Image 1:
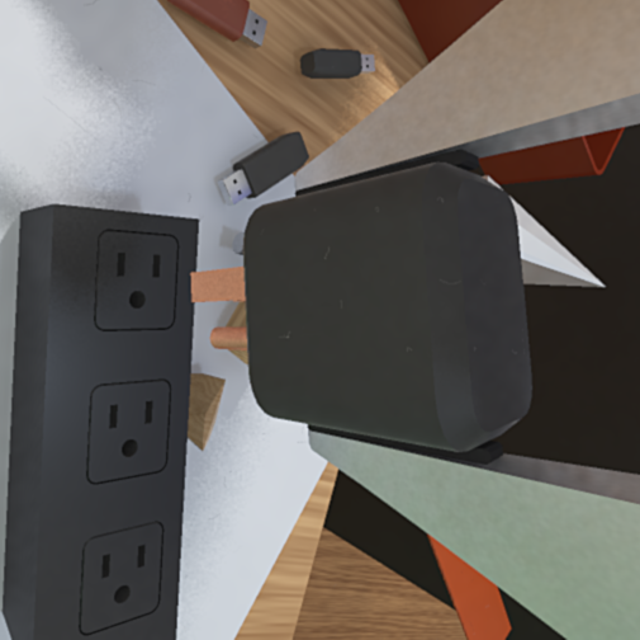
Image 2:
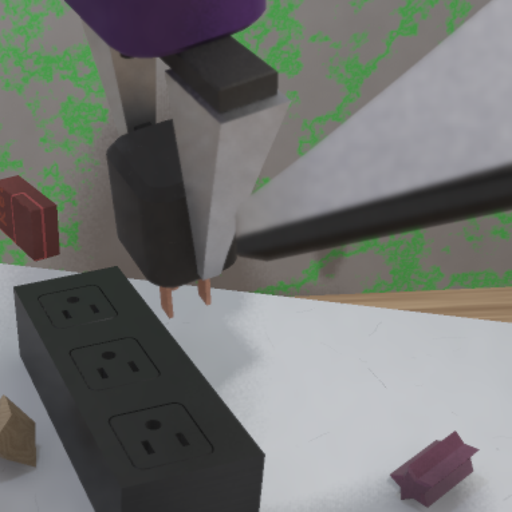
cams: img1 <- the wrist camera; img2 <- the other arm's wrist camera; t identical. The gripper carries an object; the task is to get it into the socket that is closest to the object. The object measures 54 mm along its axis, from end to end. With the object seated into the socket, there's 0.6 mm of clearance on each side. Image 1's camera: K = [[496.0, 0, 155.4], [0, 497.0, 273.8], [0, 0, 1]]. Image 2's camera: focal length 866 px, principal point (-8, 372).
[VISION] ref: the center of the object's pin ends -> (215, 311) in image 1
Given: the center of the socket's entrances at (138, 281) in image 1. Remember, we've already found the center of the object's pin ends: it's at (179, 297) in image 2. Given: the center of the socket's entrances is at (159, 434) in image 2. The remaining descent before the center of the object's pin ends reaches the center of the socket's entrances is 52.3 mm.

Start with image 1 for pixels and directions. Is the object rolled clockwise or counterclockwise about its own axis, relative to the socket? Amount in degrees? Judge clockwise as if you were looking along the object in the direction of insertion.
1° counterclockwise

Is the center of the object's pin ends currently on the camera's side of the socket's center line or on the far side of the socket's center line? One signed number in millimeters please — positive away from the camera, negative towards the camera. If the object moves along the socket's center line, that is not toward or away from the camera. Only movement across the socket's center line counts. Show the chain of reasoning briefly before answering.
Image 1: tip at (215, 311), socket at (138, 281)
Image 2: tip at (179, 297), socket at (159, 434)
Let g be the gap along the axis, d the offset away from image 1's camera, and s the offset downward in image 1
s ≈ 4.5 mm
In image 1 it looks 17.7 mm out along the axis: 0.46 g + 0.89 d - 0.03 s = 17.7
In image 2 it looks 44.5 mm out along the axis: 0.78 g - 0.17 d + 0.61 s = 44.5
Solving: g = 52.0 mm, d = -6.9 mm
=> -6.9

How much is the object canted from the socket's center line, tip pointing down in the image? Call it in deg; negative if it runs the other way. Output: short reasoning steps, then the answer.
Tip at (215, 311)
50 mm back along its center line: (464, 303)
If it were straight, that would be at (437, 353)
The difference has a component of 54.5 px up in the image
At about 7.28 px/mm, that's 54.5 / 7.28 = 7.5 mm
Its tail end leans asin(7.5 / 50) = 9° that way, so its tip points down in the image
=> 9

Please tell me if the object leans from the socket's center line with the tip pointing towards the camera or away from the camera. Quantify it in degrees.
8° towards

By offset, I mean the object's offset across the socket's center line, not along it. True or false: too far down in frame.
True

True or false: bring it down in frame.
False
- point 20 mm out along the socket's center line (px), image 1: (170, 285)
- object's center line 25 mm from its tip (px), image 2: (174, 235)
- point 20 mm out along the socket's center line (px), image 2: (160, 388)
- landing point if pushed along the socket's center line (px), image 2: (176, 423)
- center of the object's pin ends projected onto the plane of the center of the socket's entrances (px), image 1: (115, 292)
